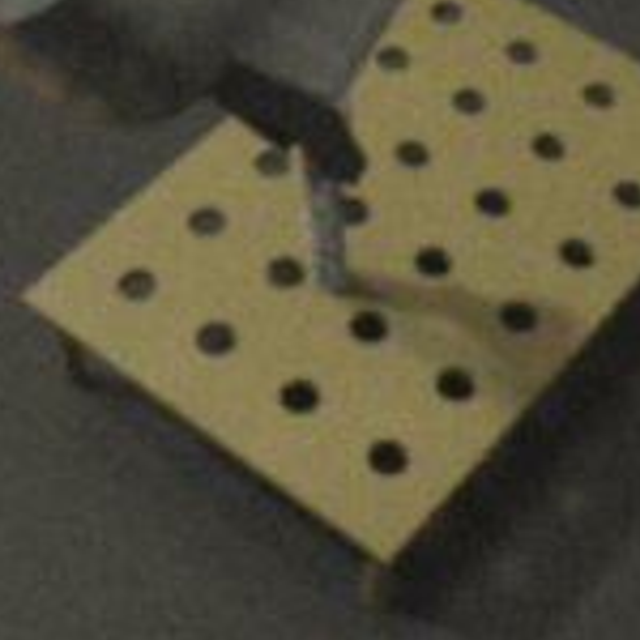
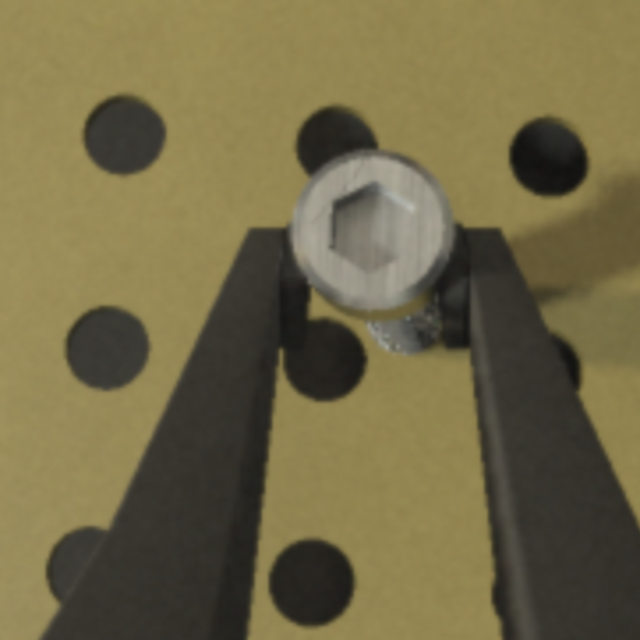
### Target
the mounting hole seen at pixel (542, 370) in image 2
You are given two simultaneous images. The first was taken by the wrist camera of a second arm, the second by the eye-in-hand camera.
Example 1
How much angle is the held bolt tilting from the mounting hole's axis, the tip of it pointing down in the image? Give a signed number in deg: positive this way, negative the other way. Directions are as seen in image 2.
0
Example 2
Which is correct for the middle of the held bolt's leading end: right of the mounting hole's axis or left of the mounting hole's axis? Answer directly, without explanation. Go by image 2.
left
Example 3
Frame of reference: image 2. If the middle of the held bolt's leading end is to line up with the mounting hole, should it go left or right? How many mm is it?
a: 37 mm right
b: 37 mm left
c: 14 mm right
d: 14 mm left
c
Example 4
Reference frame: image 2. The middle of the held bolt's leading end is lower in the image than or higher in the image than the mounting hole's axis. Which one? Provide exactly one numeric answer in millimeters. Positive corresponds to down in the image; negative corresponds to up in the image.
-5
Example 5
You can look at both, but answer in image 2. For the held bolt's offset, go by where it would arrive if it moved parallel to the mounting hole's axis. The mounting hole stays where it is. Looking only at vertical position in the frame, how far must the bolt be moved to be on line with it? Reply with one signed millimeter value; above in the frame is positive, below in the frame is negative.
-5 mm
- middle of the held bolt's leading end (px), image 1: (329, 277)
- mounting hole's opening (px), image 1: (369, 326)
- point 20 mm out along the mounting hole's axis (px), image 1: (372, 266)
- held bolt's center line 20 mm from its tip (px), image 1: (325, 212)
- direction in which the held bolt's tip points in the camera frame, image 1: [0.11, 0.52, 0.85]
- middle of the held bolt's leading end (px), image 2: (405, 317)
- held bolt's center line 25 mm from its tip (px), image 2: (392, 281)
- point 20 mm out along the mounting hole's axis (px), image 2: (561, 348)
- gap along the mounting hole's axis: 0 mm
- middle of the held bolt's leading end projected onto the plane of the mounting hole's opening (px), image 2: (405, 318)
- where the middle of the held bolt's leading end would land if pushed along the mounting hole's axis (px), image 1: (329, 278)
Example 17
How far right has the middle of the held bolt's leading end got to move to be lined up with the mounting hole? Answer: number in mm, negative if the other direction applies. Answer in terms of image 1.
9
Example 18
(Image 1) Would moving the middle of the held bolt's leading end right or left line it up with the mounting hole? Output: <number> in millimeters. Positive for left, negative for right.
-9
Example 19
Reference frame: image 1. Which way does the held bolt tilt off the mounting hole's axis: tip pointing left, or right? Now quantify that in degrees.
3° right
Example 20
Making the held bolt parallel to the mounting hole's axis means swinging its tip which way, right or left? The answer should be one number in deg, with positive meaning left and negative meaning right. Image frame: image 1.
3
